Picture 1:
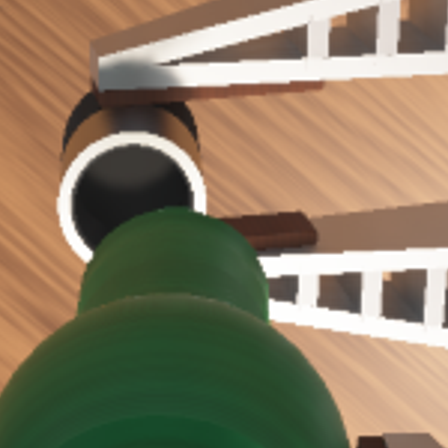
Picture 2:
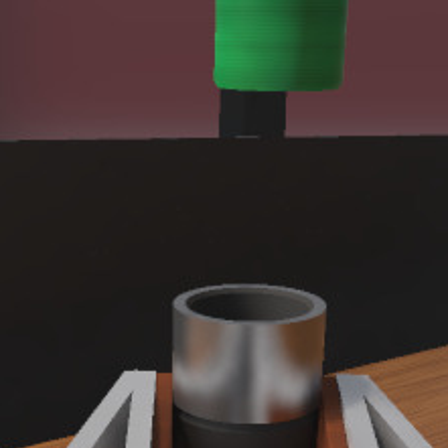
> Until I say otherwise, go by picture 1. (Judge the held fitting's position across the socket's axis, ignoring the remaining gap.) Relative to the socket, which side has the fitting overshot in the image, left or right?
Right
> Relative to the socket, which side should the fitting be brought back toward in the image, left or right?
Left
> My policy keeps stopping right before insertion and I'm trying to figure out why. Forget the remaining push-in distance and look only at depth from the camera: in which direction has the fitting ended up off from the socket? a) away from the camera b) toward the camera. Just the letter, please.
b
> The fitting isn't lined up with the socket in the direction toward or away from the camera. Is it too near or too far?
Too near
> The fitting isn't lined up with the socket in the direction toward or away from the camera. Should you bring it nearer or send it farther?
Farther
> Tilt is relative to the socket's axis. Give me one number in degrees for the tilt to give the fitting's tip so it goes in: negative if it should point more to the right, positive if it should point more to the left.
+3°
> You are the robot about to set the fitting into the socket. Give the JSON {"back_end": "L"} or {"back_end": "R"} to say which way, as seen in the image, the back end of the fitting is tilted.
{"back_end": "L"}
